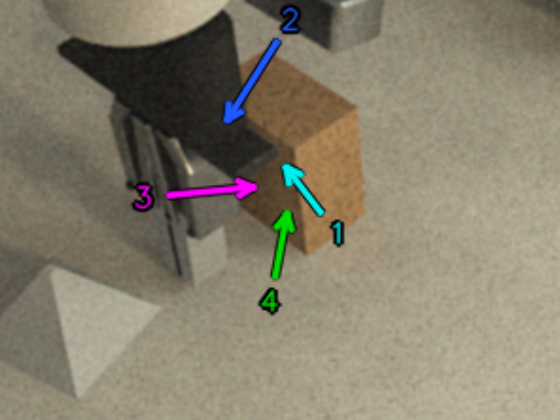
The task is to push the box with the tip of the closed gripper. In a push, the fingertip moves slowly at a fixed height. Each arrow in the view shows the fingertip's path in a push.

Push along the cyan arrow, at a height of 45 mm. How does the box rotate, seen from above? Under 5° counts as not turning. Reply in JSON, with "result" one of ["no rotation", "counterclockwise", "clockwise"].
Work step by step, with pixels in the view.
The push goes from (320, 212) to (285, 167).
In the view, it goes mostly up.
The center of mass is at (286, 152). Projected to the push's height, it's at (284, 135).
The push's line passes left of the center of mass.
Pushing up, left of the center of mass, turns it clockwise.
Answer: {"result": "clockwise"}
